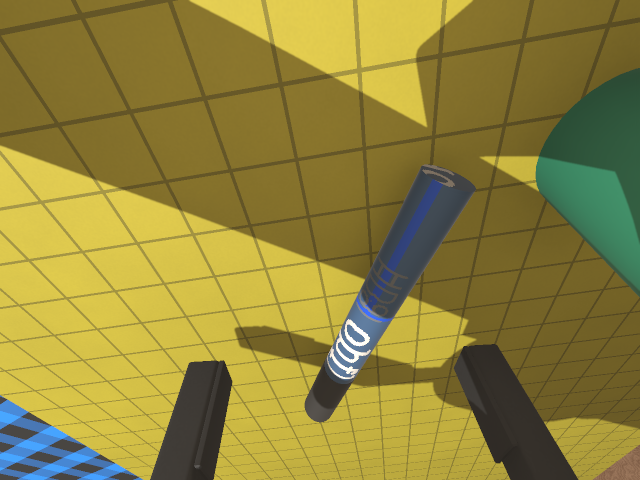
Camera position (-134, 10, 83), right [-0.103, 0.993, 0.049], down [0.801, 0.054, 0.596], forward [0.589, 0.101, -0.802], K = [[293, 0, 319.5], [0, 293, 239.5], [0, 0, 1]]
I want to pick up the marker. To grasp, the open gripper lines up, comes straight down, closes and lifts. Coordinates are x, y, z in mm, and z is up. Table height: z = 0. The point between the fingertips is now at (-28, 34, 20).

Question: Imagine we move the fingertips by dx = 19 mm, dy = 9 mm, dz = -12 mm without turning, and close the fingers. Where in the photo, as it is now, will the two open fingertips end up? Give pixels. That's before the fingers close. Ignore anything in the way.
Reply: (257, 367) and (449, 356)

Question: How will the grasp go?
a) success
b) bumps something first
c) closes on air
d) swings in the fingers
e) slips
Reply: a
